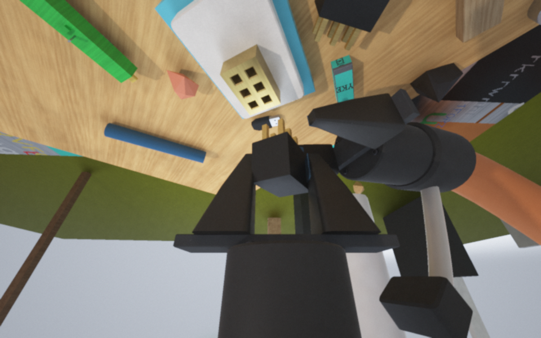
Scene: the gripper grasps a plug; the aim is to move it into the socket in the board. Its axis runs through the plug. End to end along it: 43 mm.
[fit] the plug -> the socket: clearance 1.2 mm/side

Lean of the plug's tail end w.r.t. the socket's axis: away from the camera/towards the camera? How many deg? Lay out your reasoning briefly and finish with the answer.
If it were straight, the plug would be seen about 47° from end-on
It's seen about 55° from end-on
Its tail end leans 55 - 47 = 8° away from the camera, so its leading end points towards the camera
Answer: Away, 8°
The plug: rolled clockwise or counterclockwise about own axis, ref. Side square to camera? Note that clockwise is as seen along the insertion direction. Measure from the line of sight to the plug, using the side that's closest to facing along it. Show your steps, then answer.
Across its leading end, its midline runs from x=271, y=135 to x=290, y=129
Square to the camera, that would run from x=270, y=132 to x=291, y=131
So it's rolled about 24° counterclockwise
Answer: Counterclockwise
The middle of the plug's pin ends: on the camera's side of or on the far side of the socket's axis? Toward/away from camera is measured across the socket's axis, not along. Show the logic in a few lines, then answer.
Leading end at x=280, y=132, socket at x=252, y=90
Gap along the axis ≈ 28.3 mm
Pushed straight in, it lands at x=280, y=106
Its miss has a component of 14.9 px away from the camera
Scale that way ≈ 1.09 px/mm
Offset = 14.9 / 1.09 = 13.7 mm
Answer: Far side
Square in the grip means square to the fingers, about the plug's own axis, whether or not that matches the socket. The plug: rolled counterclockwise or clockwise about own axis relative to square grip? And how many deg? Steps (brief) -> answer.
Across its leading end, its midline runs from x=271, y=135 to x=290, y=129
Square in the fingers, that would run from x=270, y=132 to x=291, y=132
So it's rolled about 29° counterclockwise
Answer: Counterclockwise, 29°
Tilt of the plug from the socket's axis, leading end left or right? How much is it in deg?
Left, 2°
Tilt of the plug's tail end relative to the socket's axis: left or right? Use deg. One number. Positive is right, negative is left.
2
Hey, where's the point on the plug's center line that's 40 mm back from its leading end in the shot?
x=283, y=183
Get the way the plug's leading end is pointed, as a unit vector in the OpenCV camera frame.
[-0.02, -0.91, 0.41]
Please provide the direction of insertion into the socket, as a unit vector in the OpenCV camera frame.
[0.01, -0.85, 0.53]
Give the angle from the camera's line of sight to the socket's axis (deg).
36°
